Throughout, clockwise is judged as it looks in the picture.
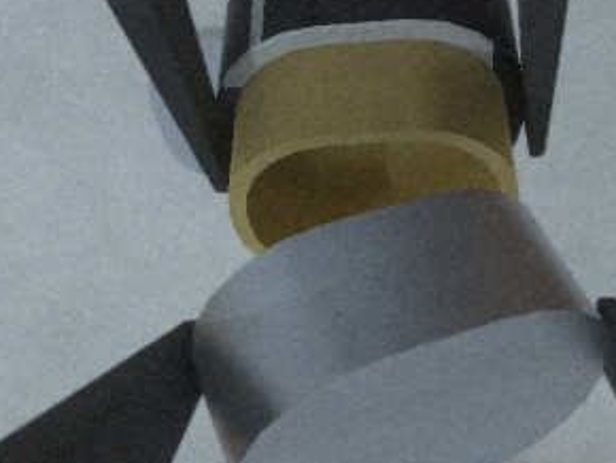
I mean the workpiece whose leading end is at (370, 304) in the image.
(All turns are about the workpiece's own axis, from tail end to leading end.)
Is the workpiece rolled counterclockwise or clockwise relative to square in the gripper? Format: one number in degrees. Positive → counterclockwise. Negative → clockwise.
-7
